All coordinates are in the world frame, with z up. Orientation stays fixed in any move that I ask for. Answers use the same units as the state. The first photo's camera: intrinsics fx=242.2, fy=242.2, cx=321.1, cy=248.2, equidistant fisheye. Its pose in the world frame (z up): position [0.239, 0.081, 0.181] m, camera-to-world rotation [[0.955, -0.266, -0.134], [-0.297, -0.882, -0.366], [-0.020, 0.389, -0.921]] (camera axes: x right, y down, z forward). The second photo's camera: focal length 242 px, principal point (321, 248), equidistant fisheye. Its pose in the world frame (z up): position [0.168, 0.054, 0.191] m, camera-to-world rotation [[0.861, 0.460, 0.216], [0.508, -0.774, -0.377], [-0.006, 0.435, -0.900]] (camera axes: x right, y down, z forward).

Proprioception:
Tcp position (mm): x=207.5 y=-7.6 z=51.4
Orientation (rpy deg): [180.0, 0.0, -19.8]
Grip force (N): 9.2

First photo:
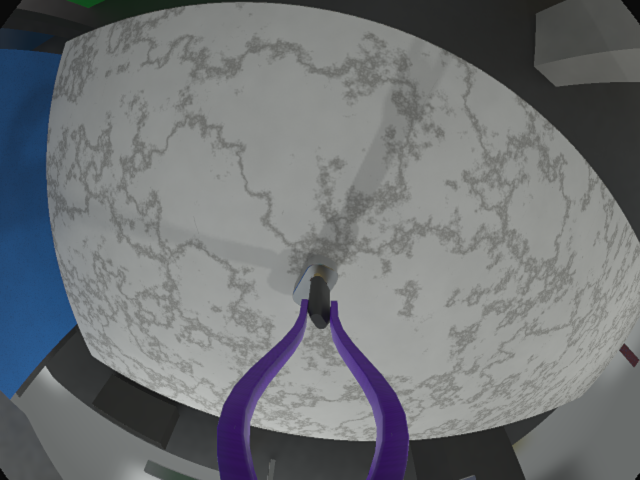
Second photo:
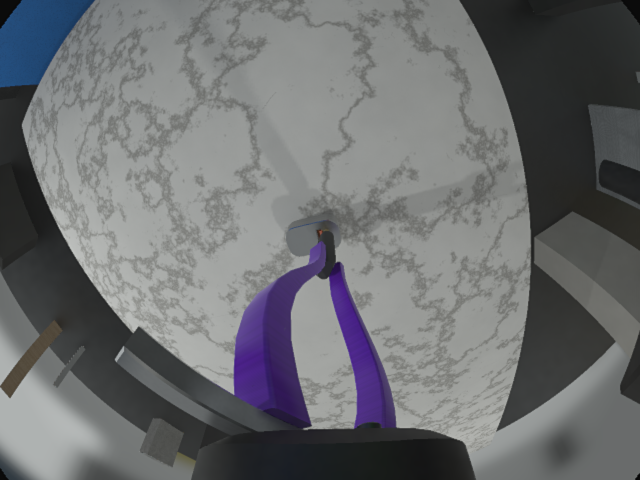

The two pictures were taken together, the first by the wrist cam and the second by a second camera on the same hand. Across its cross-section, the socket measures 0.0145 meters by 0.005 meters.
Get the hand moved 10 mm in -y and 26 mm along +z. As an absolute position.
x=207.5 y=-17.6 z=77.4

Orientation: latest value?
[180.0, 0.0, -19.8]

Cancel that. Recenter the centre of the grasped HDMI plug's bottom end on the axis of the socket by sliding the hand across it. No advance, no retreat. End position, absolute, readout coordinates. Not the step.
x=205.8 y=-9.3 z=51.4
